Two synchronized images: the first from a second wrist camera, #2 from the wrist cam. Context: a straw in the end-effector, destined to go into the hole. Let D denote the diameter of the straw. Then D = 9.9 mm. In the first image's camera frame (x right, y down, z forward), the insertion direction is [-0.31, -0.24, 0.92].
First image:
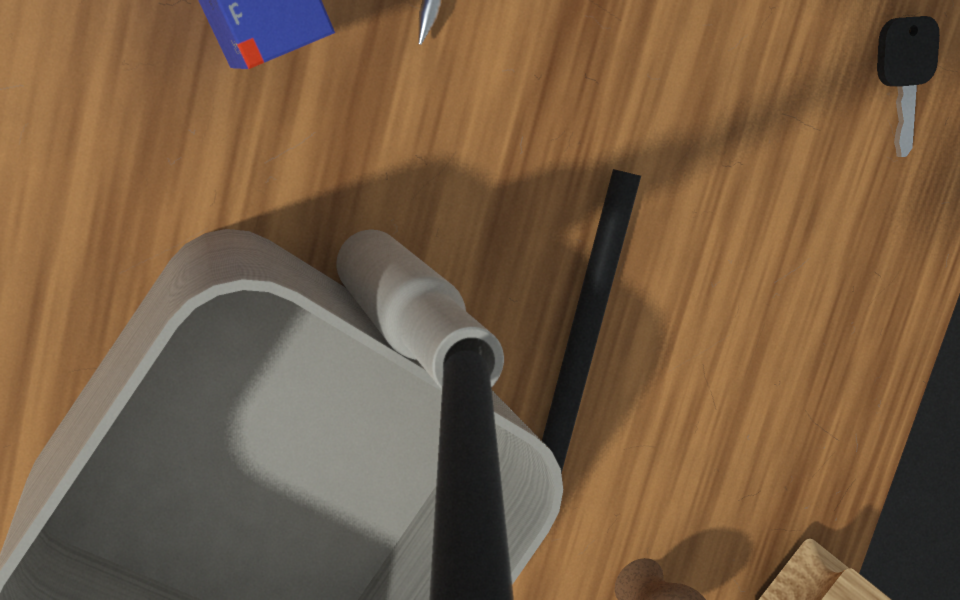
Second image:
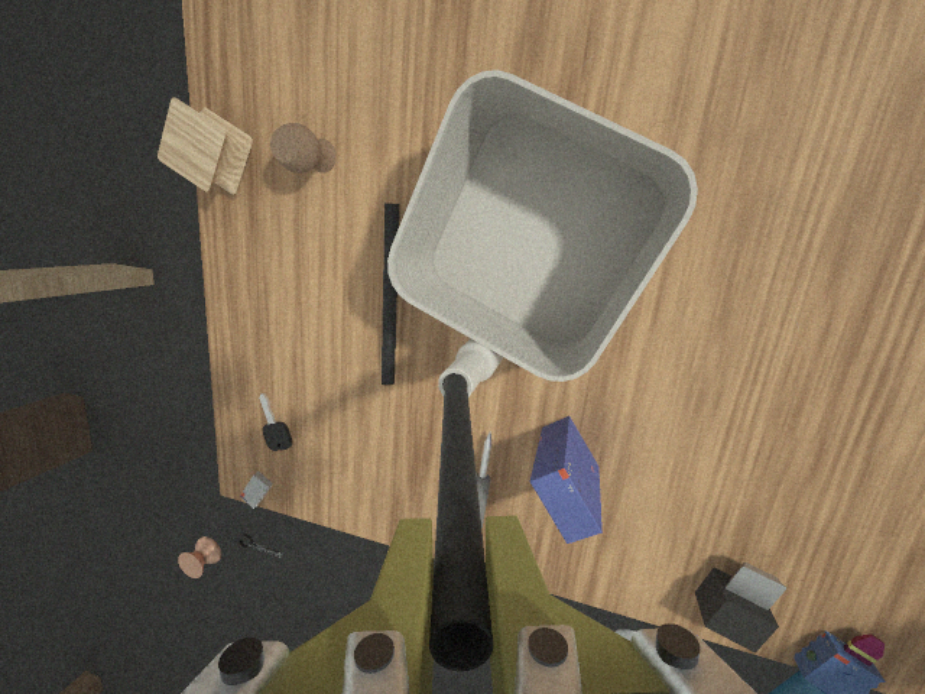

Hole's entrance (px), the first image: x=469, y=363
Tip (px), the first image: x=466, y=372
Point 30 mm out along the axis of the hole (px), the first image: x=518, y=414
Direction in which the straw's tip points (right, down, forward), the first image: [-0.02, -0.23, 0.97]
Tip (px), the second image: x=455, y=384
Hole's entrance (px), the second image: x=454, y=385
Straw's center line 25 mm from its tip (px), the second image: x=456, y=404
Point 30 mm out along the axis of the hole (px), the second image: x=432, y=411
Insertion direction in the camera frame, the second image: [0.27, -0.25, 0.93]
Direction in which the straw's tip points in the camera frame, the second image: [-0.02, -0.23, 0.97]
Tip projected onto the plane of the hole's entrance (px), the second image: x=457, y=382
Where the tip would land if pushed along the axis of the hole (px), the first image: x=463, y=369
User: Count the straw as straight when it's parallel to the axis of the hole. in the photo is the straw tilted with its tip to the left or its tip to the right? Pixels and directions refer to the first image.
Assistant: right
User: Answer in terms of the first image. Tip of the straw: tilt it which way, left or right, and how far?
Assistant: 17° to the left
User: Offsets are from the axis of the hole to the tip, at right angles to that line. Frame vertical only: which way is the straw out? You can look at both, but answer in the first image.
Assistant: Toward the bottom
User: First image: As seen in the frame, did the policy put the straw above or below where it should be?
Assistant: Below
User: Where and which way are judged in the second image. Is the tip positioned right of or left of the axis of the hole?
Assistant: Right
